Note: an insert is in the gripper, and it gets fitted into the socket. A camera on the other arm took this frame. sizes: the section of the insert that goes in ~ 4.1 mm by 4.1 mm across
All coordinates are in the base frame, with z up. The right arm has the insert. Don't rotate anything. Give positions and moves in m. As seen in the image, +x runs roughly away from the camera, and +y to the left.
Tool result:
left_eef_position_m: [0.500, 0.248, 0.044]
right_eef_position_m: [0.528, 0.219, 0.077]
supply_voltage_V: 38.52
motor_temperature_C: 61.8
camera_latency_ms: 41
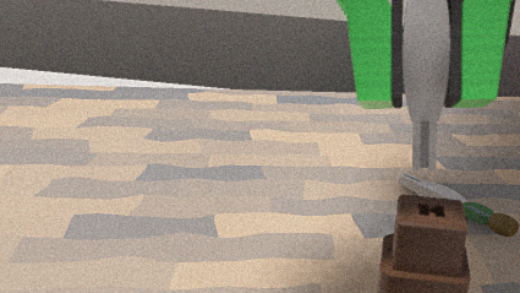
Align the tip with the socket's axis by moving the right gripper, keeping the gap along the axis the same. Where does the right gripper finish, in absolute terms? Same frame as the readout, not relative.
[0.525, 0.217, 0.077]
